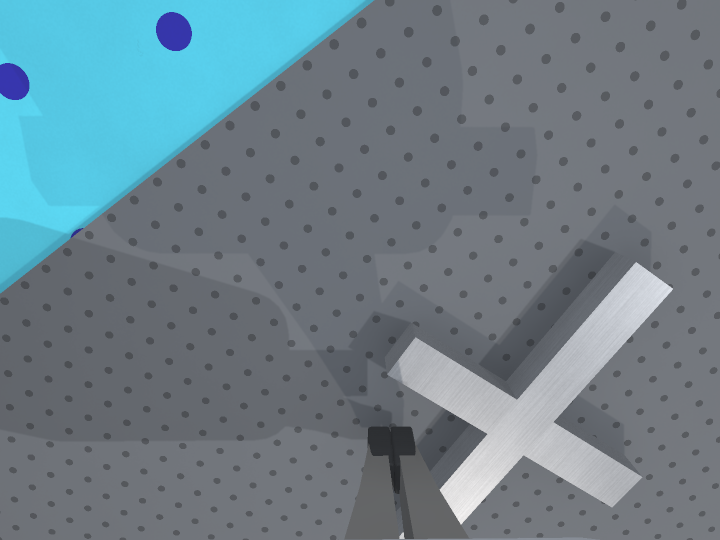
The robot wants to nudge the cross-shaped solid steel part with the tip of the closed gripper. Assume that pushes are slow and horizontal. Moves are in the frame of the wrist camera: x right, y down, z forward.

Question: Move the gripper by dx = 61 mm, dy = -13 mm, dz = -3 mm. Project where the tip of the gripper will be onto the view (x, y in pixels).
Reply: [560, 406]

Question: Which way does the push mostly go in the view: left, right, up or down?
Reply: right

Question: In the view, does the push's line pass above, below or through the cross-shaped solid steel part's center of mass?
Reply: Through it

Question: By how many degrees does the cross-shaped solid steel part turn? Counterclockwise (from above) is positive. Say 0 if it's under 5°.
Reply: 0
